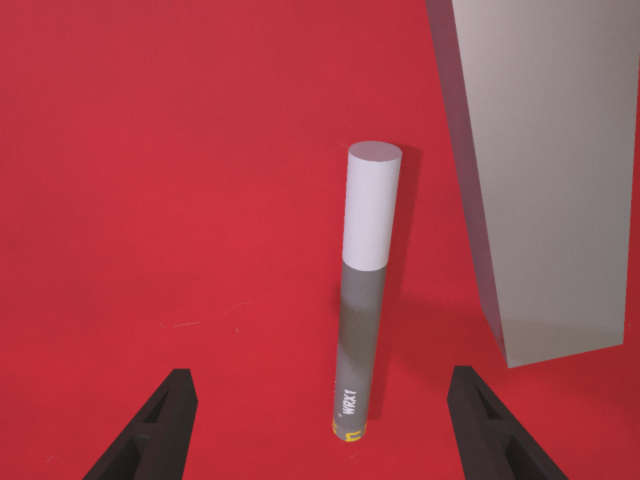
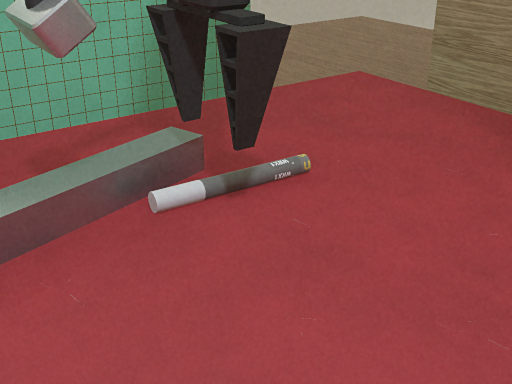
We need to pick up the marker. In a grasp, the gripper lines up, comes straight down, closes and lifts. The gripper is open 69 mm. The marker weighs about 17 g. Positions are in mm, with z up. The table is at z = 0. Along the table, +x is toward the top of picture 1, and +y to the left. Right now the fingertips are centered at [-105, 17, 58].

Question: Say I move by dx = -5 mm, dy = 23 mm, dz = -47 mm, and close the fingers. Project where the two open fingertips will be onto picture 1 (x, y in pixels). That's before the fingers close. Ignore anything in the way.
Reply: [161, 288] and [351, 285]

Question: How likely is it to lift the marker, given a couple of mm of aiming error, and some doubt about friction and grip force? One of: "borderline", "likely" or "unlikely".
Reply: unlikely

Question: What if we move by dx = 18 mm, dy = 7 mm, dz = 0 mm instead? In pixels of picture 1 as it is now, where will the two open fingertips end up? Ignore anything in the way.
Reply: [155, 338] and [435, 335]

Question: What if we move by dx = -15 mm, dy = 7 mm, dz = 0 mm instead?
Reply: [180, 420] and [418, 418]
